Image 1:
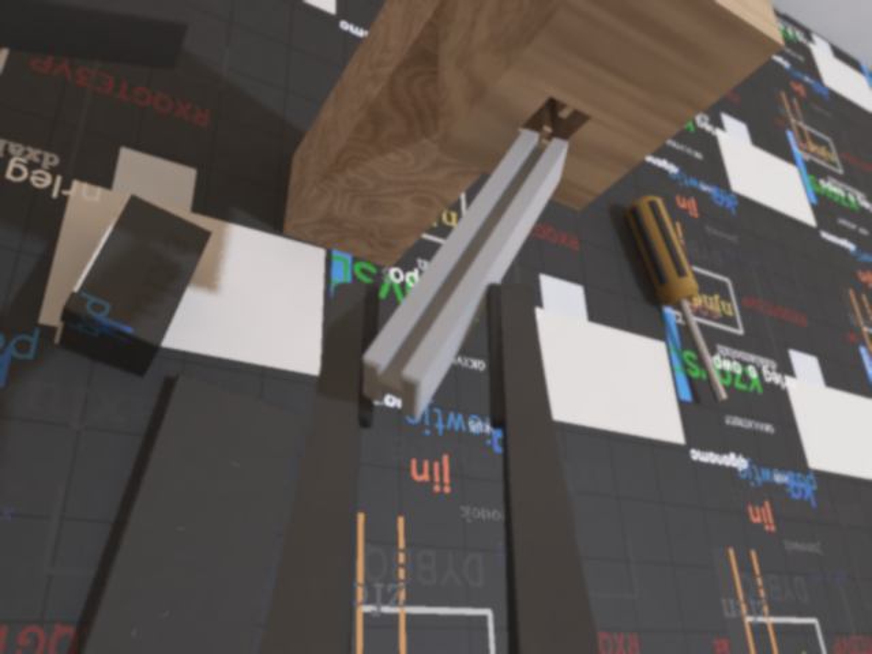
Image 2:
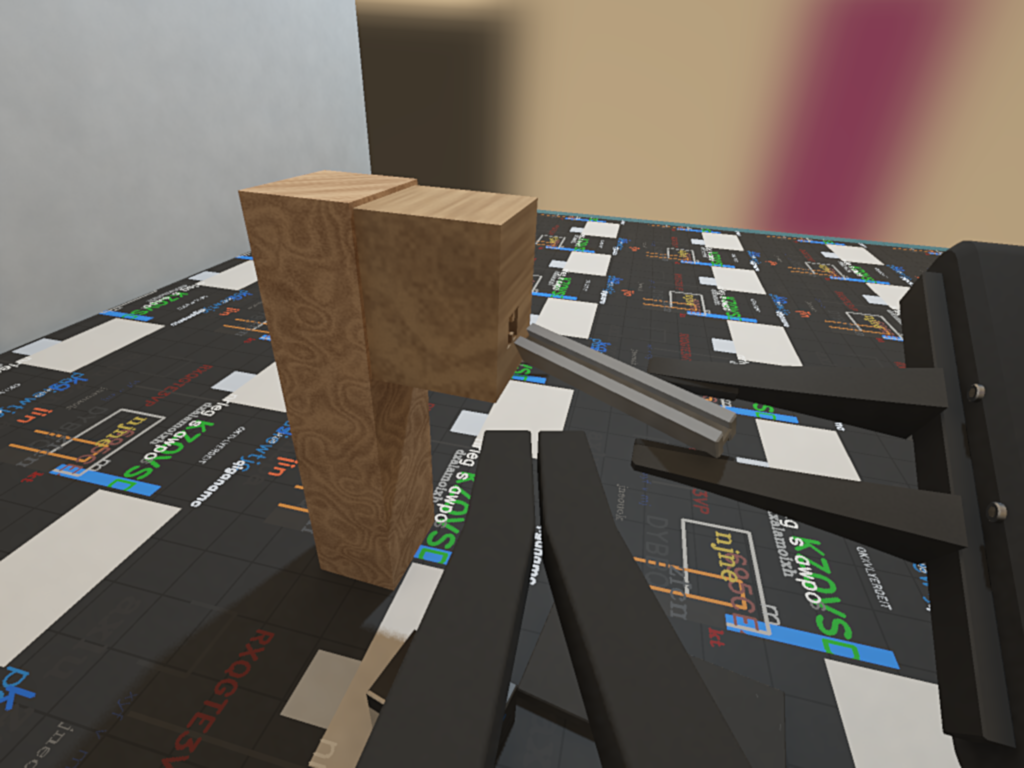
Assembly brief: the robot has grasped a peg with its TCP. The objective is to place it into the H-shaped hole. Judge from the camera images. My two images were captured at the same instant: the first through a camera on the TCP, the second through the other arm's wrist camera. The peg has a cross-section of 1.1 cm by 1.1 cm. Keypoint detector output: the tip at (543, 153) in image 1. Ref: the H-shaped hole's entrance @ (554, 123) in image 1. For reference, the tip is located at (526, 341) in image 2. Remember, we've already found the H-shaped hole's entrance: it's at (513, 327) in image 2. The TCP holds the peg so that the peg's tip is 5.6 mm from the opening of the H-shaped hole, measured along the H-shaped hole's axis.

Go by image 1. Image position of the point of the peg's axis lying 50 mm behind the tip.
(460, 281)
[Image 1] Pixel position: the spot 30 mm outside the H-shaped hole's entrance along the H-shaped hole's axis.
(564, 224)
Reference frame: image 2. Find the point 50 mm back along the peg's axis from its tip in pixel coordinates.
(637, 394)
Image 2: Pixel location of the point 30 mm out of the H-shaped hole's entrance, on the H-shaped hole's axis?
(591, 339)
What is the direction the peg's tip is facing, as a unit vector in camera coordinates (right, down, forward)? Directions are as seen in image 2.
[-0.71, -0.39, 0.59]
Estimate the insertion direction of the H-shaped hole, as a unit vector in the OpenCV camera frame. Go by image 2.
[-0.96, -0.18, 0.23]
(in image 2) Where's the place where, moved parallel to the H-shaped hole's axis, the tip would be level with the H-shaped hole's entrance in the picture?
(512, 339)
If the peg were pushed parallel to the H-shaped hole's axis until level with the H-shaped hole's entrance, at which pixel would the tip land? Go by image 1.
(541, 136)
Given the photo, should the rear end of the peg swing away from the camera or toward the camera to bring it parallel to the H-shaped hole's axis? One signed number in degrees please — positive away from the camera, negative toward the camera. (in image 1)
20
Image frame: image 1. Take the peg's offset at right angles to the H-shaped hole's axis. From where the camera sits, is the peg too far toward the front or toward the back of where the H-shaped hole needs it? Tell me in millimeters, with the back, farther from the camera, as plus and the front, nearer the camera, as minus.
+3.7 mm
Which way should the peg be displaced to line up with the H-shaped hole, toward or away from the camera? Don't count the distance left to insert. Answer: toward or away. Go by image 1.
toward
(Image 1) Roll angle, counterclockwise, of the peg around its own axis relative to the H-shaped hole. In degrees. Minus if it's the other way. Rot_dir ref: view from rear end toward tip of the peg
30
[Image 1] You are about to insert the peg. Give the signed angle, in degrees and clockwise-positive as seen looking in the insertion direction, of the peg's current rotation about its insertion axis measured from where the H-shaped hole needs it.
-30°
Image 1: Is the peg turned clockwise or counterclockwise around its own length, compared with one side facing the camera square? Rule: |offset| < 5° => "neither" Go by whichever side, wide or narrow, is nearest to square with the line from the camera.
counterclockwise
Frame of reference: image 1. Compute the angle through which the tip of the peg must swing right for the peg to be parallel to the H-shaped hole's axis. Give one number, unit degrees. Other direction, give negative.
-21
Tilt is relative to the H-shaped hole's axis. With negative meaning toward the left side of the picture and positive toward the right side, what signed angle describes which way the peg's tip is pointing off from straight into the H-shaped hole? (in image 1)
+21°
